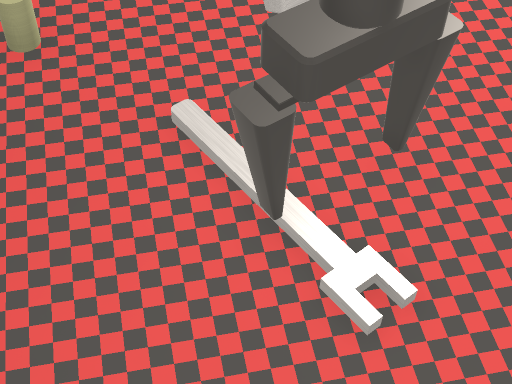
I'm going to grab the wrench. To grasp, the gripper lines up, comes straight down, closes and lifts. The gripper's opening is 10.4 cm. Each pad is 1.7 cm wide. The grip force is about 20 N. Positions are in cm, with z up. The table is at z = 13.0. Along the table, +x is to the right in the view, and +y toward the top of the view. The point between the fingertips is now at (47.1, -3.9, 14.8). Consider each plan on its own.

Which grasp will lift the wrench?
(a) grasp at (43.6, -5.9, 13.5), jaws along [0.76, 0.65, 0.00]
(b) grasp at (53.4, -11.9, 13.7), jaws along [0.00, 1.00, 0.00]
(a)

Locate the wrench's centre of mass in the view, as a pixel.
(284, 208)

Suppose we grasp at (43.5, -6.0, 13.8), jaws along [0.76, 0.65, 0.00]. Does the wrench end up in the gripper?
Yes

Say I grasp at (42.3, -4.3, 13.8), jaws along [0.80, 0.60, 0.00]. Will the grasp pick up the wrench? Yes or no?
Yes

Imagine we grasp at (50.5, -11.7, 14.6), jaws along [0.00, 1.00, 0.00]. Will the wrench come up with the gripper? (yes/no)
no

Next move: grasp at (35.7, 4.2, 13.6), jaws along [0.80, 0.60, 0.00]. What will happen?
It swings in the fingers, since they grip too far from its center of mass.

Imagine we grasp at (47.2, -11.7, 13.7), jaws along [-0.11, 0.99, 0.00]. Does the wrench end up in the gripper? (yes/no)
no

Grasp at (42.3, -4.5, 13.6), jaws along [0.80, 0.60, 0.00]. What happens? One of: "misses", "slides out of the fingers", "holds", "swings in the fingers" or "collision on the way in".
holds

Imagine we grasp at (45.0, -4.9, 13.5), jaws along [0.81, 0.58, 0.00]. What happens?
It's held firmly, and lifts cleanly.
